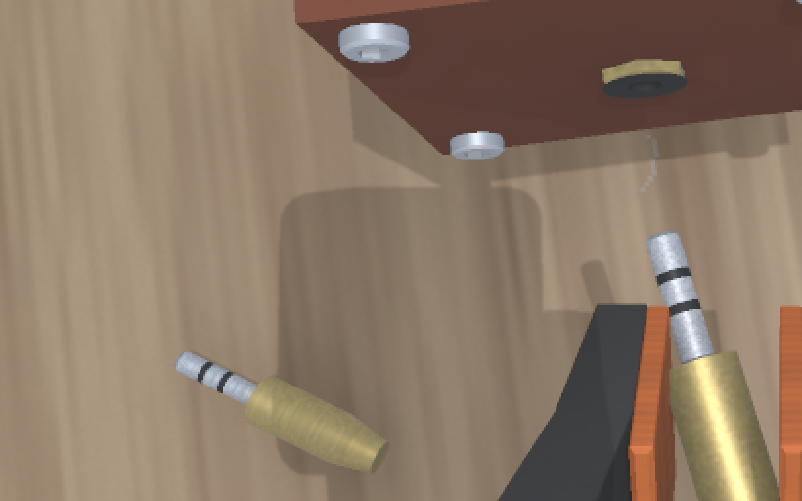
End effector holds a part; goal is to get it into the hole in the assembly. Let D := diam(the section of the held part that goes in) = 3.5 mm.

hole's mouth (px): (645, 85)
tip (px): (660, 234)
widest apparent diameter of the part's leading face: 24 px
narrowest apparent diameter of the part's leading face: 5 px
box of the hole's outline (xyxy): [628, 80, 662, 90]
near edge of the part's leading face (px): (660, 231)
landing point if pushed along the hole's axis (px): (641, 61)
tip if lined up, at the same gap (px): (664, 250)
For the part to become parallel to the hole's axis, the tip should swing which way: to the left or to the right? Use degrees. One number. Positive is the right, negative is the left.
10
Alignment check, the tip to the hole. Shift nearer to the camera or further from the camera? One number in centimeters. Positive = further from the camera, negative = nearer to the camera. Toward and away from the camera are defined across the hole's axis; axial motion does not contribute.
0.93
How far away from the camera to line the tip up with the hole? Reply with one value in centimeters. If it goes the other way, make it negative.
0.93
